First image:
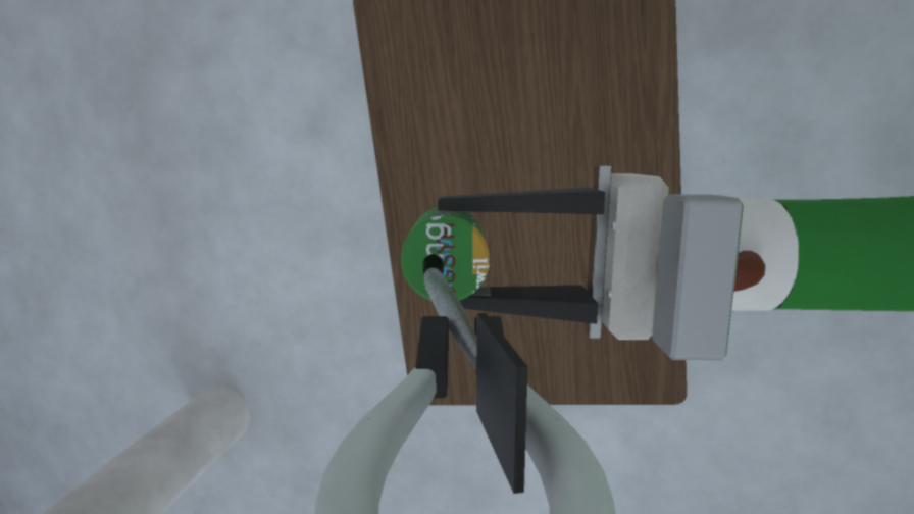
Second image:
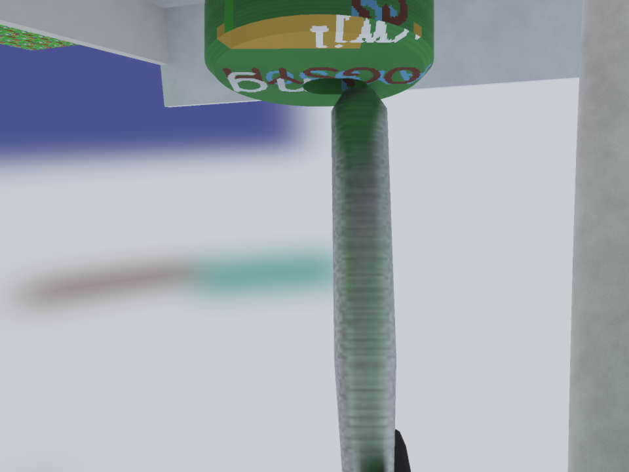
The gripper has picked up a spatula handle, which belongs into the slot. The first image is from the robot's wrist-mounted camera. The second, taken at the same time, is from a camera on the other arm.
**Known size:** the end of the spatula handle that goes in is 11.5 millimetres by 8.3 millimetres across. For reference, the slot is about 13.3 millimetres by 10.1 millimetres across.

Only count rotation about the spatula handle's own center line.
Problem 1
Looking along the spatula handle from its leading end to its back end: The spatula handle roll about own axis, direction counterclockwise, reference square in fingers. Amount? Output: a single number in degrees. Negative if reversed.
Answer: 0.0

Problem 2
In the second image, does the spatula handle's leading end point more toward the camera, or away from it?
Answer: away
